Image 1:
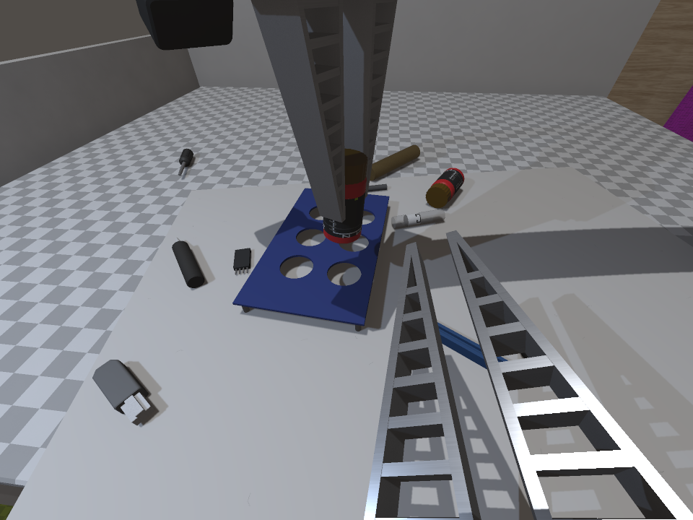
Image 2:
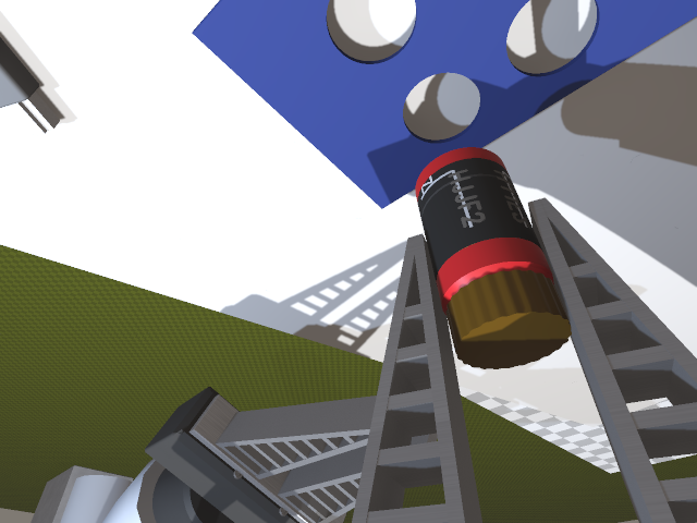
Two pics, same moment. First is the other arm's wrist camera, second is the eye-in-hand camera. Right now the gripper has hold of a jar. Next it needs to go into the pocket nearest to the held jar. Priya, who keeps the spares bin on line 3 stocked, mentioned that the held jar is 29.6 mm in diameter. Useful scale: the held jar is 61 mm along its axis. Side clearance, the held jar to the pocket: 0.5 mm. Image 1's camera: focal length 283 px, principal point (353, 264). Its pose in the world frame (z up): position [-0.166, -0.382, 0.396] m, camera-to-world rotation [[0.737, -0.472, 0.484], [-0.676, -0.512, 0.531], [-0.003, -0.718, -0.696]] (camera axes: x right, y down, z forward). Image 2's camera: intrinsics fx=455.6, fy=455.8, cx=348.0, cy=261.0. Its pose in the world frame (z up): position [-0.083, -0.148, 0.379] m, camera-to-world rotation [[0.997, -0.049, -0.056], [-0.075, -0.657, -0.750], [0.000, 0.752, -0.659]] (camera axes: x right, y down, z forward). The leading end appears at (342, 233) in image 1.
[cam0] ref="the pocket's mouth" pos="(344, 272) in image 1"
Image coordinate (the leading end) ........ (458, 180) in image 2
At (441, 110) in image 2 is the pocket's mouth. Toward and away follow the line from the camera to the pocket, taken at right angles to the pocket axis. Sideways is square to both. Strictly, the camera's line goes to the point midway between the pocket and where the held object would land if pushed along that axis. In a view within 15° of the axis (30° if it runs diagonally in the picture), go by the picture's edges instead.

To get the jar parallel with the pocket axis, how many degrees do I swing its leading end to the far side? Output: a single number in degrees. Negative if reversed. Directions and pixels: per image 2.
3
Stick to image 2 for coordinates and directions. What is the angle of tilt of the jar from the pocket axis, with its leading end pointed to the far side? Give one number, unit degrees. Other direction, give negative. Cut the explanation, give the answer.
-3
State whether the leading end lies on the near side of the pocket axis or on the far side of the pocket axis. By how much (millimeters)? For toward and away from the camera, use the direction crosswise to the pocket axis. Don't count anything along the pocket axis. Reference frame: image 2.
near side, 0.4 mm
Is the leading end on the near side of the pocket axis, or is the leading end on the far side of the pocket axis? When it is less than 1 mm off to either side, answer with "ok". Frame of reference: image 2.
ok
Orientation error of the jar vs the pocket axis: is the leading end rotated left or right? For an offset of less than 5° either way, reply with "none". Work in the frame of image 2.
none
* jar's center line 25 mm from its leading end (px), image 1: (343, 205)
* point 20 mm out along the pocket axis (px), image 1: (343, 256)
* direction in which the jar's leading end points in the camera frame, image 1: [-0.07, 0.73, 0.68]
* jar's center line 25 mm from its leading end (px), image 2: (477, 236)
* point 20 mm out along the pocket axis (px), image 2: (449, 139)
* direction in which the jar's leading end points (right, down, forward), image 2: [-0.06, -0.77, 0.64]
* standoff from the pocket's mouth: 44.1 mm
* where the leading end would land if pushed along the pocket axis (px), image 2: (441, 109)
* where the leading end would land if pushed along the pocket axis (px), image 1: (343, 272)
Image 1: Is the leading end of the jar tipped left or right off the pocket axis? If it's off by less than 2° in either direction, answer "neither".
left
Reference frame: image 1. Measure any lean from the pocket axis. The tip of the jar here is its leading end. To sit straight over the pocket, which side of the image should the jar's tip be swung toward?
Right
